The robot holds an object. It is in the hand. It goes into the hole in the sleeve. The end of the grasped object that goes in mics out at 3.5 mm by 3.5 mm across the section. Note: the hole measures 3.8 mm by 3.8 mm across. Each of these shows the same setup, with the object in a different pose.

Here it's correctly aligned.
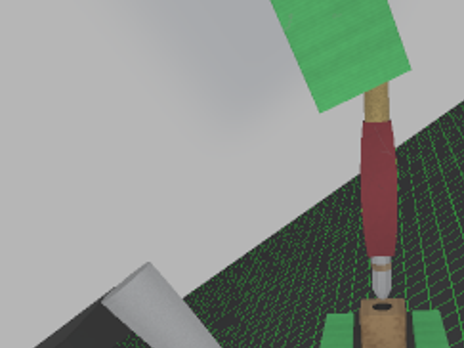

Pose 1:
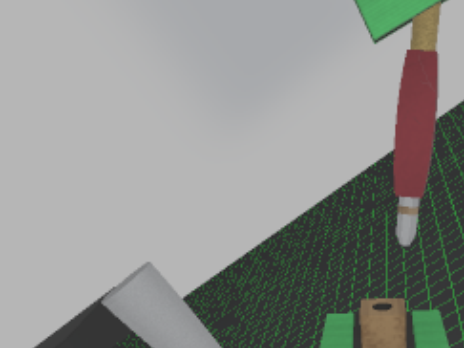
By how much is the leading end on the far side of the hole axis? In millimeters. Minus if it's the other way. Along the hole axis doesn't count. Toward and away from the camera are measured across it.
0
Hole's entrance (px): (382, 306)

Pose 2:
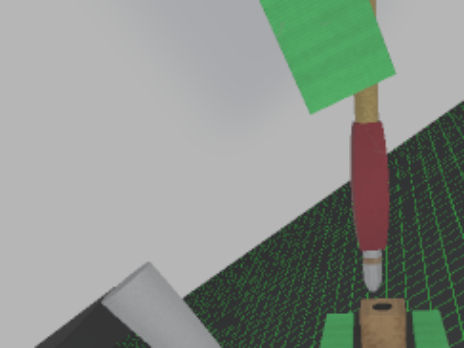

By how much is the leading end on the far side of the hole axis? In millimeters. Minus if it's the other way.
6
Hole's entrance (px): (382, 306)

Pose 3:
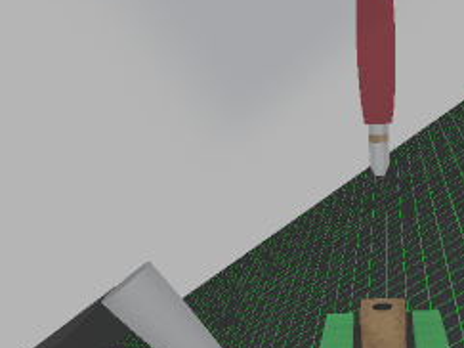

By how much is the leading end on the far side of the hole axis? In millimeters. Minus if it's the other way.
4
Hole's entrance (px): (382, 306)

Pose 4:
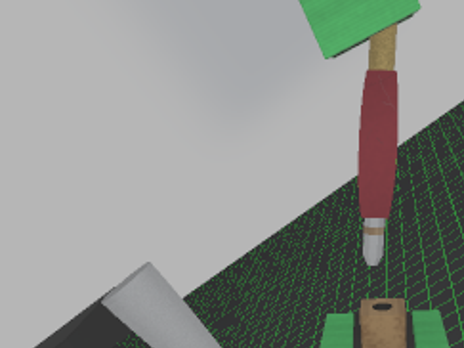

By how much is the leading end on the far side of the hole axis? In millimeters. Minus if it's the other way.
-3
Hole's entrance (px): (382, 306)

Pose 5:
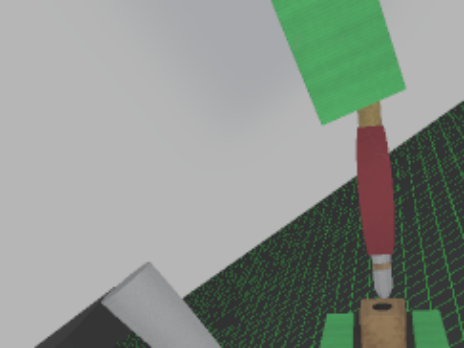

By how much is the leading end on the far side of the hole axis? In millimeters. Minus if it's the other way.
3
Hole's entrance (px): (382, 306)

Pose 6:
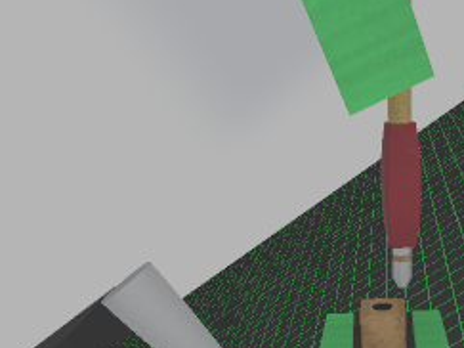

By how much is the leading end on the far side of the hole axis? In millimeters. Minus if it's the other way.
8
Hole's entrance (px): (382, 306)
